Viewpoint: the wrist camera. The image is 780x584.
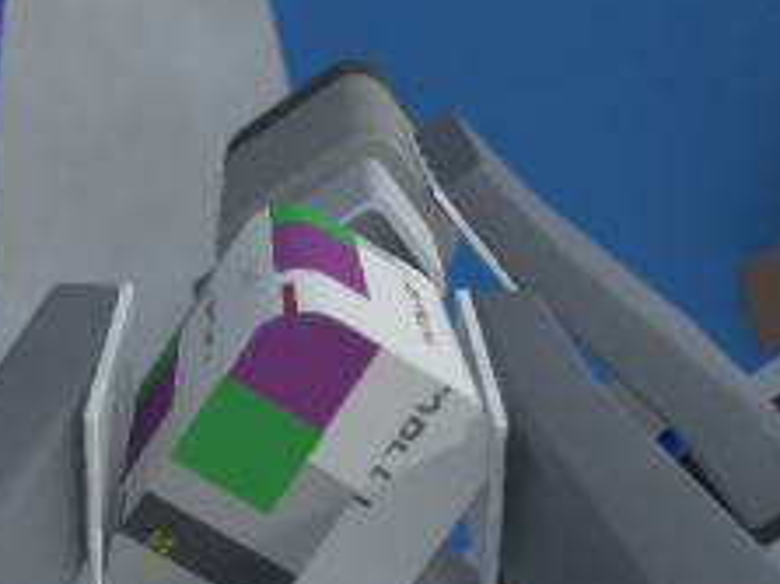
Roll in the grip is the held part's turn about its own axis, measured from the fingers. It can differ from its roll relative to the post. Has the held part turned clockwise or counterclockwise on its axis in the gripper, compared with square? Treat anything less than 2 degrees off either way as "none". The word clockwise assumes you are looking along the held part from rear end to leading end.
clockwise
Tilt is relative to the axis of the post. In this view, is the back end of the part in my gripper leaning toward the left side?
No
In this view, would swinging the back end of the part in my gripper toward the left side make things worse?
No
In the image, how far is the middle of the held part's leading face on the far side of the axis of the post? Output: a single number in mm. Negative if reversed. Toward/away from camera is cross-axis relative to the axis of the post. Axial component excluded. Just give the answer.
-8
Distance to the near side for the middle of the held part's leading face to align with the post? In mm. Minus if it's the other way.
-8
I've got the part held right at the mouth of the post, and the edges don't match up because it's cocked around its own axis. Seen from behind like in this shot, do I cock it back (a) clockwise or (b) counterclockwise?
a
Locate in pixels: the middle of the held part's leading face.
(287, 361)
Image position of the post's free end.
(340, 292)
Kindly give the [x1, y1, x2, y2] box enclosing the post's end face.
[227, 191, 453, 390]
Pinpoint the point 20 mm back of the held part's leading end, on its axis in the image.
(294, 451)
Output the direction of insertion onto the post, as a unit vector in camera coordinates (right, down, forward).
[0.02, -0.26, 0.97]
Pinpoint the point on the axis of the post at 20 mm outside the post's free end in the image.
(347, 360)
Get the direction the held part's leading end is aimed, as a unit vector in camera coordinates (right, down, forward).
[-0.01, -0.22, 0.98]
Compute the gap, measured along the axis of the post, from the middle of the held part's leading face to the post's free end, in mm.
39
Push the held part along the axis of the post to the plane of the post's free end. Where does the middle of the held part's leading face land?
(286, 228)
